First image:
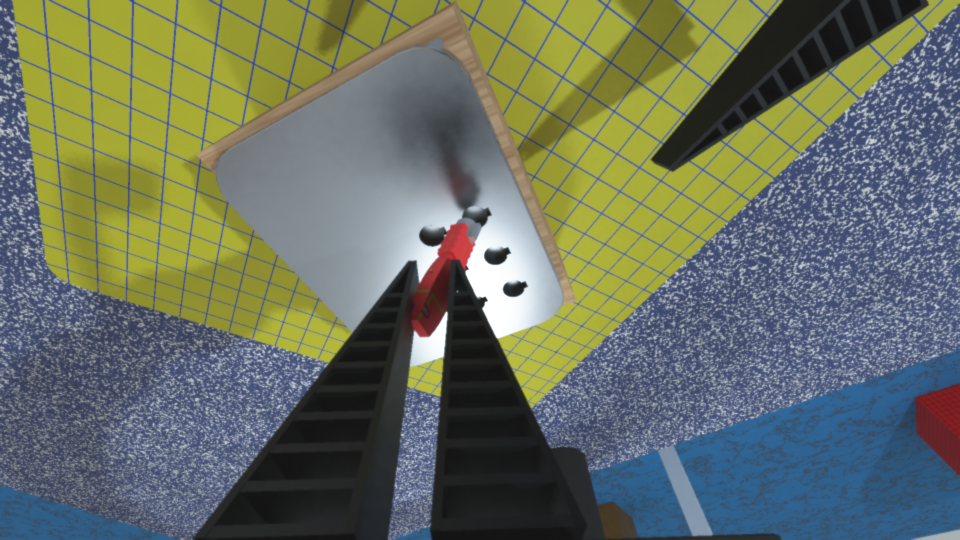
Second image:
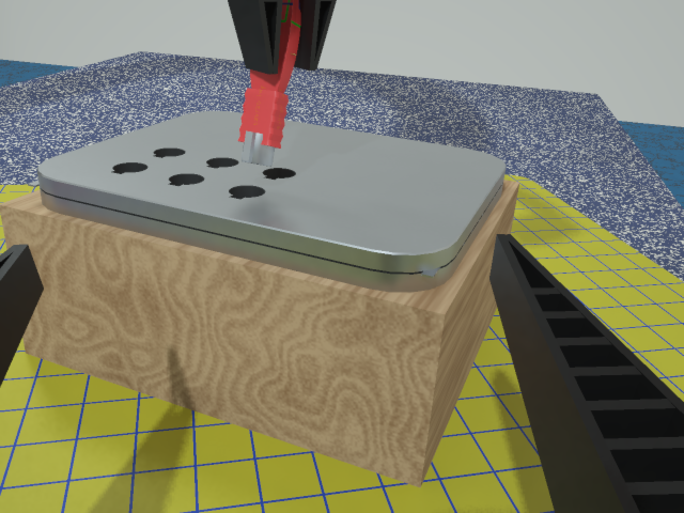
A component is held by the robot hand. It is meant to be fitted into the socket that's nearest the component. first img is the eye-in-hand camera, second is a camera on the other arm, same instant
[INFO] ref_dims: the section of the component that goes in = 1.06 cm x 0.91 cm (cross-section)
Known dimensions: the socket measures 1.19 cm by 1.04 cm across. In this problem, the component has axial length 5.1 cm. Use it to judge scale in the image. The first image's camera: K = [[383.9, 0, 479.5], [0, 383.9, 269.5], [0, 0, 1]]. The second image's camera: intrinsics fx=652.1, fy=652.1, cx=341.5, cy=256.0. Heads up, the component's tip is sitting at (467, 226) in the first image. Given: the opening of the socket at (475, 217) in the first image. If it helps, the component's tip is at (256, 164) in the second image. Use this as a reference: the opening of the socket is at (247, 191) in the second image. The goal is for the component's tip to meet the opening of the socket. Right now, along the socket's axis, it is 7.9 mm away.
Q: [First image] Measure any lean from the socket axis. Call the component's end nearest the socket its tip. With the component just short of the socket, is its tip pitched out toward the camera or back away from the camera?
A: Out toward the camera
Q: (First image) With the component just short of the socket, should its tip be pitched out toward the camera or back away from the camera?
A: Back away from the camera
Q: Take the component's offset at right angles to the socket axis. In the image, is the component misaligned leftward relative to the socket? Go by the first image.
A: Yes
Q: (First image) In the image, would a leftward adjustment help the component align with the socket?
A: No
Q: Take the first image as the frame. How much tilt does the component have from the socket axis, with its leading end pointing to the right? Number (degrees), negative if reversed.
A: 17
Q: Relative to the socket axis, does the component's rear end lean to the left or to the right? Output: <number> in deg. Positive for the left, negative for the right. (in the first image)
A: 17
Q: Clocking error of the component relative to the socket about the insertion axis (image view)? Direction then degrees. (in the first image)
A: CW 5 deg
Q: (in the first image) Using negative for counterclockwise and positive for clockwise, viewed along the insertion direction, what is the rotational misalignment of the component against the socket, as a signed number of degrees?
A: +5°
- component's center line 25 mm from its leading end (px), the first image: (446, 270)
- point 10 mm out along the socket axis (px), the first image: (475, 230)
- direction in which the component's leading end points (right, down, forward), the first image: [0.28, -0.70, 0.66]
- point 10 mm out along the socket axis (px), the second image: (246, 158)
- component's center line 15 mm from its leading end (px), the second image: (264, 112)
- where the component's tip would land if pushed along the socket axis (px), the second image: (256, 189)
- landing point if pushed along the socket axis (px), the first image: (467, 216)
